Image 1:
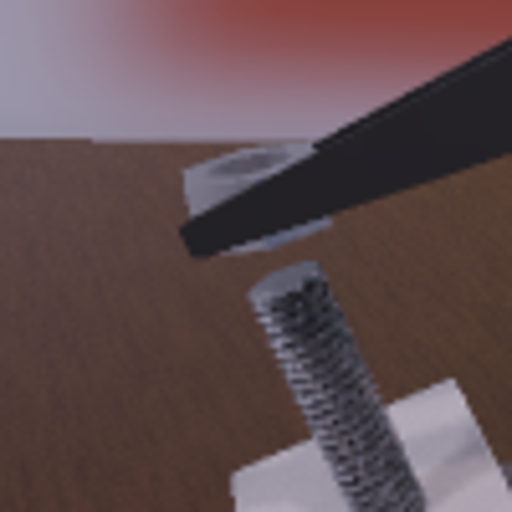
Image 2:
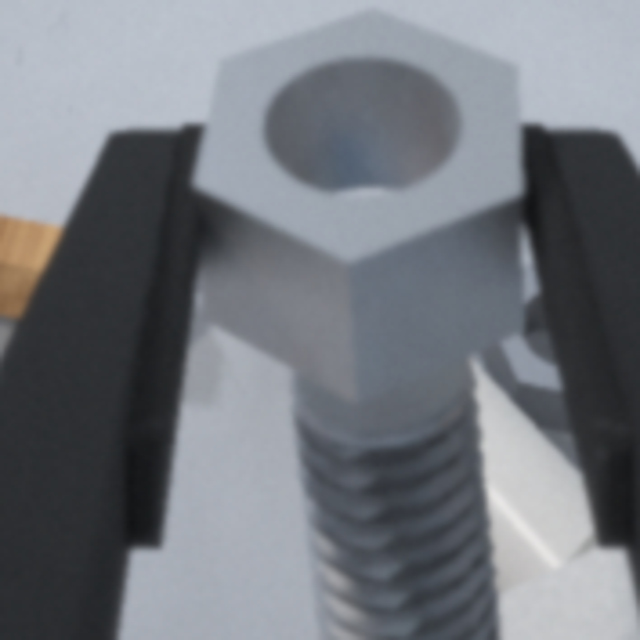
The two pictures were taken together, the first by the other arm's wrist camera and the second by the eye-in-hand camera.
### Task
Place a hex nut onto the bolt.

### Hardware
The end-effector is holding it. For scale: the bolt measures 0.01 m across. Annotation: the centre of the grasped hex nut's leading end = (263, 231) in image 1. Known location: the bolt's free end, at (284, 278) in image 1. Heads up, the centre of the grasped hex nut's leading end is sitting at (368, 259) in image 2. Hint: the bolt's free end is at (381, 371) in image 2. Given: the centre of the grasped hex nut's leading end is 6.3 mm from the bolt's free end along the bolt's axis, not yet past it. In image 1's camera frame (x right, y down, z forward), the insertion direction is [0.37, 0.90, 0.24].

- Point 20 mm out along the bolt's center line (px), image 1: (218, 129)
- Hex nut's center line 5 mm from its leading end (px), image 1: (255, 192)
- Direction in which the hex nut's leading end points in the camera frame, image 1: [0.18, 0.95, 0.24]
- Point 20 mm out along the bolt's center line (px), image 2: (341, 8)
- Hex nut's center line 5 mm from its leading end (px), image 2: (365, 179)
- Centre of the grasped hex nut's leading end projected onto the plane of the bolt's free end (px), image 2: (381, 371)
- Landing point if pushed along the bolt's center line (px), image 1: (284, 278)

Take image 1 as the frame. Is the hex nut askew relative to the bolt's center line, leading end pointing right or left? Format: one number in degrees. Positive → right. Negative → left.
-11.0

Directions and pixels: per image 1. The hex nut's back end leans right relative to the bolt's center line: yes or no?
Yes
